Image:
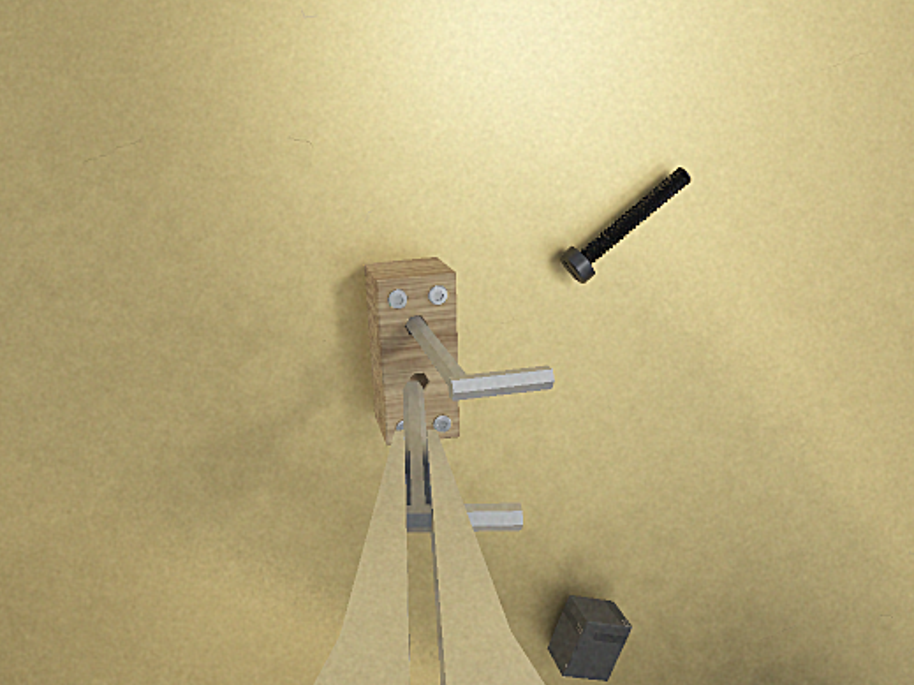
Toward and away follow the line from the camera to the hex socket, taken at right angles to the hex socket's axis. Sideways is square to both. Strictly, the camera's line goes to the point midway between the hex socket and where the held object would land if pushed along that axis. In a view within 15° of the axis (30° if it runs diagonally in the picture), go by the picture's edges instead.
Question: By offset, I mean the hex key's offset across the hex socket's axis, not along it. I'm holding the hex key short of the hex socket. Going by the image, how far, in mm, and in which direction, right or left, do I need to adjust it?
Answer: 2.2 mm, right

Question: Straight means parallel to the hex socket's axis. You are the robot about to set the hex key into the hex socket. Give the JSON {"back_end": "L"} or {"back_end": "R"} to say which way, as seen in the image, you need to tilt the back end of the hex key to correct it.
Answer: {"back_end": "R"}

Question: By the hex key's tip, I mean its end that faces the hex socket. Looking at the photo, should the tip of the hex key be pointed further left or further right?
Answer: It should be pointed further left.

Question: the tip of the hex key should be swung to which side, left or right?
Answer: left

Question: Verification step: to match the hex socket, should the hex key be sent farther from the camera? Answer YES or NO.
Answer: YES

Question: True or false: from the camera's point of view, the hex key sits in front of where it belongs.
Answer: True

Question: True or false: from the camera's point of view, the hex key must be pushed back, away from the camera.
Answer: True
